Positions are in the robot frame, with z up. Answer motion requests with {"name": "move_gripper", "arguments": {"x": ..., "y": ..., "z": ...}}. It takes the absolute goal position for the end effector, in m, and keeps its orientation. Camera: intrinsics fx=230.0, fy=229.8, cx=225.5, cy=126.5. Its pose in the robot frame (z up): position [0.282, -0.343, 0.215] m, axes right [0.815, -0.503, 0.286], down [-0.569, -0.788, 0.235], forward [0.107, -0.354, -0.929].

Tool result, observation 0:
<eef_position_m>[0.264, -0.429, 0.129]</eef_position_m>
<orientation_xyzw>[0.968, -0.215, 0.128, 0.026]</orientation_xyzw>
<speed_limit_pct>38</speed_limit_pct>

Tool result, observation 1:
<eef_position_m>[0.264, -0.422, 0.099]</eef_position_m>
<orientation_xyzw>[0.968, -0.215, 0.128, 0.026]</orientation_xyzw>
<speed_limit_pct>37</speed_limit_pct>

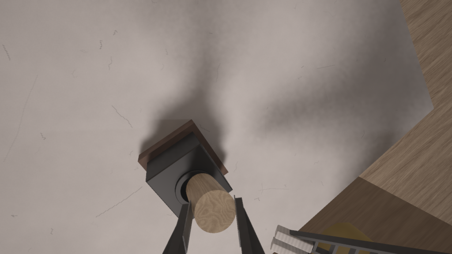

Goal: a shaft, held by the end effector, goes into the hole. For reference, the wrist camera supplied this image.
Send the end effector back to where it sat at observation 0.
{"name": "move_gripper", "arguments": {"x": 0.264, "y": -0.429, "z": 0.129}}
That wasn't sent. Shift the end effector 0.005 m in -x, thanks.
{"name": "move_gripper", "arguments": {"x": 0.259, "y": -0.422, "z": 0.099}}
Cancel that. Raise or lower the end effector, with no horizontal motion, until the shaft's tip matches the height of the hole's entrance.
{"name": "move_gripper", "arguments": {"x": 0.264, "y": -0.422, "z": 0.092}}
